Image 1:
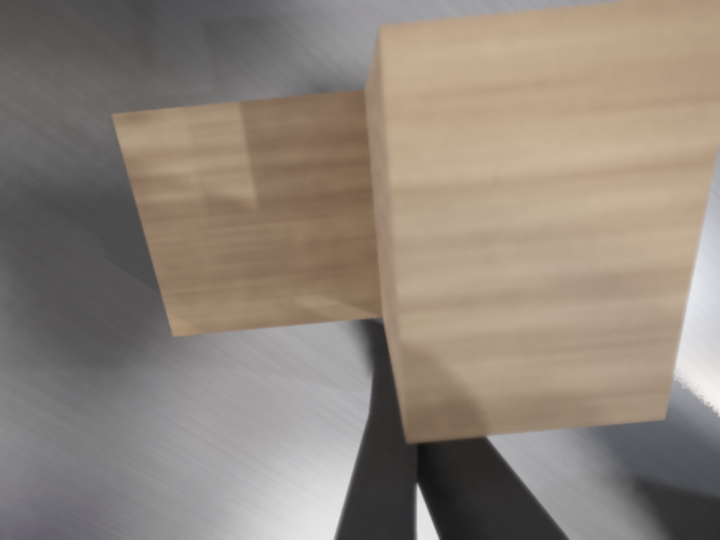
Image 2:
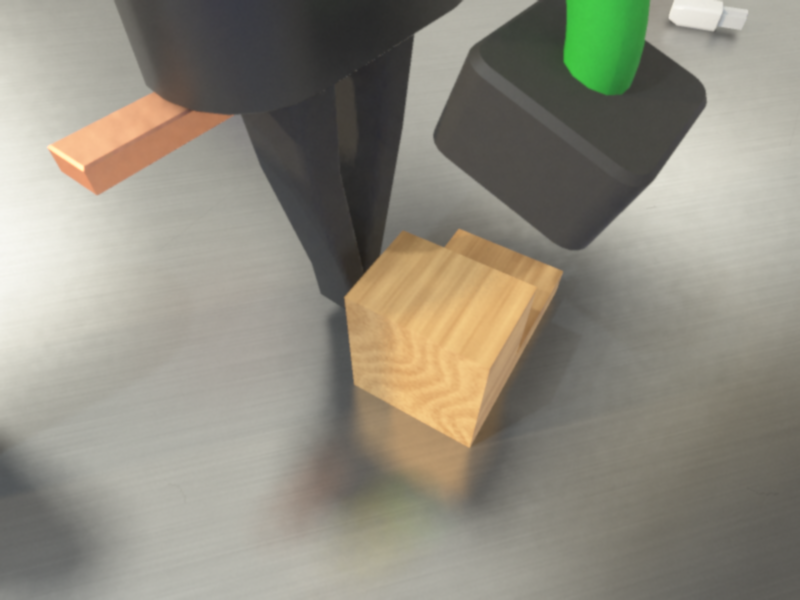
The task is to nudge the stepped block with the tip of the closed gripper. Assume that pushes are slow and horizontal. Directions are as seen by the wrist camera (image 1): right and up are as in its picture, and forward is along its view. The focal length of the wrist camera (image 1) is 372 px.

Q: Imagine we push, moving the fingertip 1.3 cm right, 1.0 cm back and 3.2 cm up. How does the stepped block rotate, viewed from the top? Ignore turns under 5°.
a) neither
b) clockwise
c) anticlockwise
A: c
